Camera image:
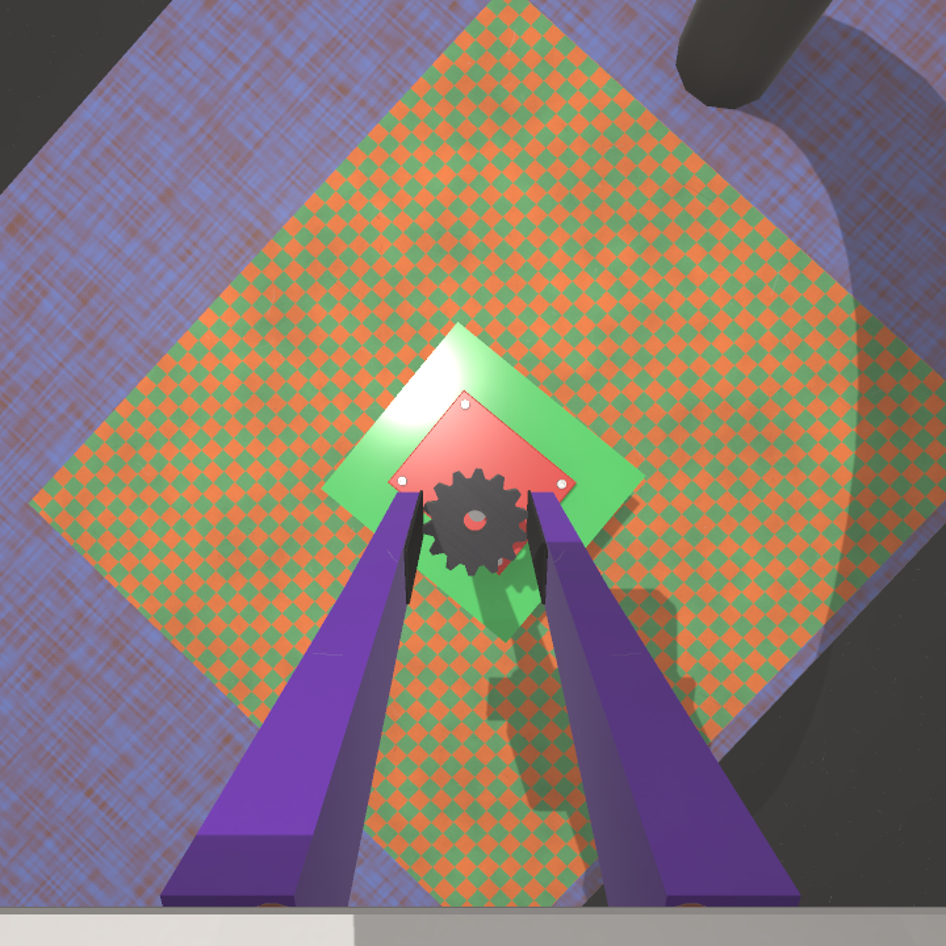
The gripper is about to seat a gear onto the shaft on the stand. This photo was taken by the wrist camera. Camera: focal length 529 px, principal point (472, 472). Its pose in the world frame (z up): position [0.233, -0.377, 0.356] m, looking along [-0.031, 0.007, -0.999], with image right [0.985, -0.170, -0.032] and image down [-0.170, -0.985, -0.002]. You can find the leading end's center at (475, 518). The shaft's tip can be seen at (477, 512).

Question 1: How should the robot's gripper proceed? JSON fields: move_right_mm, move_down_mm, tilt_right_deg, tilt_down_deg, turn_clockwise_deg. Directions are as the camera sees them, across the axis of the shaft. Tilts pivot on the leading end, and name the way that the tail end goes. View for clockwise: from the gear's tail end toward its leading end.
{"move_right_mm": 0.2, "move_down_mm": -0.1, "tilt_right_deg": -2, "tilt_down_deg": -2, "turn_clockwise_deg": 0}

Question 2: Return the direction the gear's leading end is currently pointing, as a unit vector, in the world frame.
[-0.03, 0.03, -1.00]

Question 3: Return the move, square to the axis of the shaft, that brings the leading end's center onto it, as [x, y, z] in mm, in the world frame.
[0.2, 0.0, 0.0]
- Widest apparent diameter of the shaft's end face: 18 px
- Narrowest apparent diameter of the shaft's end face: 18 px
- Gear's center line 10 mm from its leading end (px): (475, 522)
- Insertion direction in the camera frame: [0.03, 0.00, 1.00]
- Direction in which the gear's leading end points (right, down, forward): [0.00, -0.03, 1.00]
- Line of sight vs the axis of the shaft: 4 degrees
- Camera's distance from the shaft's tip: 20.2 cm
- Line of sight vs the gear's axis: 7 degrees

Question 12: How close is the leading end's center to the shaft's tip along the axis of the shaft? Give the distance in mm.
Unclear from nearly end-on: probably 14 to 35 mm. A look from the side would help.
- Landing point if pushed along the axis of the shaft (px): (477, 512)
